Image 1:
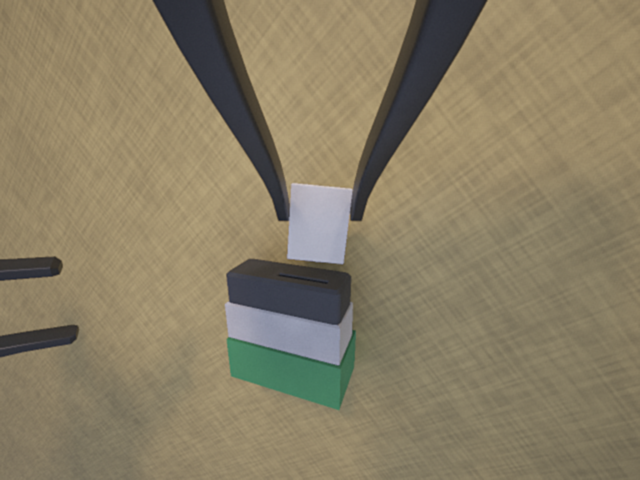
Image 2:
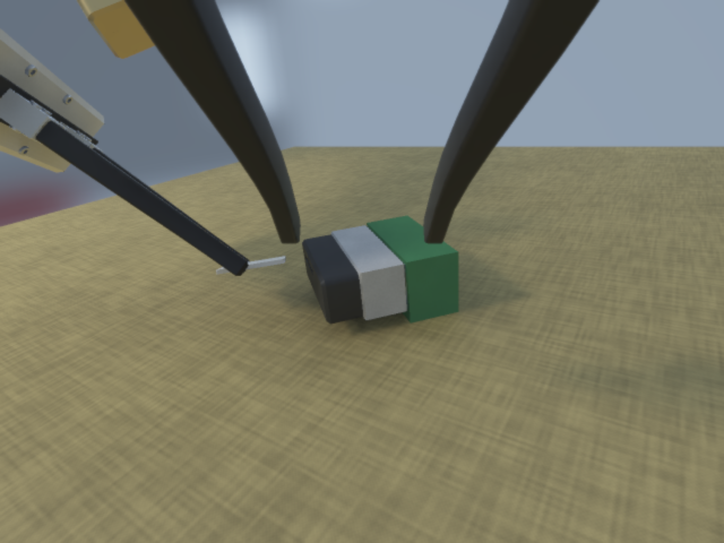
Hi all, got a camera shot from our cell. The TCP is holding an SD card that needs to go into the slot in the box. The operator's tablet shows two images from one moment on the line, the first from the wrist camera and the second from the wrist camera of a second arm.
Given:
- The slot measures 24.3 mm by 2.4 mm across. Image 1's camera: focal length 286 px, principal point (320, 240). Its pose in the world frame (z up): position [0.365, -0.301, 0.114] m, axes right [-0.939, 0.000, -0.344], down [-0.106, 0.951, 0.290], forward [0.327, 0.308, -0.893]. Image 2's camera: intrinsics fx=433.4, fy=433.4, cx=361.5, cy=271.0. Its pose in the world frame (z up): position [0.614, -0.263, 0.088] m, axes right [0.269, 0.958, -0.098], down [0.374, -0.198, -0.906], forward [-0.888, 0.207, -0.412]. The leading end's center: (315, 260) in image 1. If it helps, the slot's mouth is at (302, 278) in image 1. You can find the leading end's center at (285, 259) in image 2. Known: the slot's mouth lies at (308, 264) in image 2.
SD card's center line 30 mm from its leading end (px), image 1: (321, 191)
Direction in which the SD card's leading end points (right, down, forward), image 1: [-0.09, 0.94, 0.33]
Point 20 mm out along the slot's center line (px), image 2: (268, 272)
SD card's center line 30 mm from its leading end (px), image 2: (225, 269)
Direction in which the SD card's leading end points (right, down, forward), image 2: [0.98, -0.17, 0.12]
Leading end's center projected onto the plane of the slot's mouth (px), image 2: (305, 255)
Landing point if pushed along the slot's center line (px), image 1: (315, 282)
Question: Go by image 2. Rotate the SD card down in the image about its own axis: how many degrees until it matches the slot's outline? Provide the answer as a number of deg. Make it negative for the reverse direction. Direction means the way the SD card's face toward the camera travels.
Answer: 18
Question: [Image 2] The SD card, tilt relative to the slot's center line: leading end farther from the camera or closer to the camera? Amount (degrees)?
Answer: Closer, 5°
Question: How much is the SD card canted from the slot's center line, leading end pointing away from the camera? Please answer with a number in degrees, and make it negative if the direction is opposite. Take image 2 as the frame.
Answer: -5
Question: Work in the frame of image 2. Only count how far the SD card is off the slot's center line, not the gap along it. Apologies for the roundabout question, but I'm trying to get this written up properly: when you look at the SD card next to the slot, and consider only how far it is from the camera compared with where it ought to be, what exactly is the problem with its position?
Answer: It's too far from the camera
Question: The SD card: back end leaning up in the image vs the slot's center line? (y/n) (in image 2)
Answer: Yes
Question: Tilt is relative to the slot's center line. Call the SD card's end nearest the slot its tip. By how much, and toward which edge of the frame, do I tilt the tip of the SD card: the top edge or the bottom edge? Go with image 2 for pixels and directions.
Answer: 2° toward the top edge
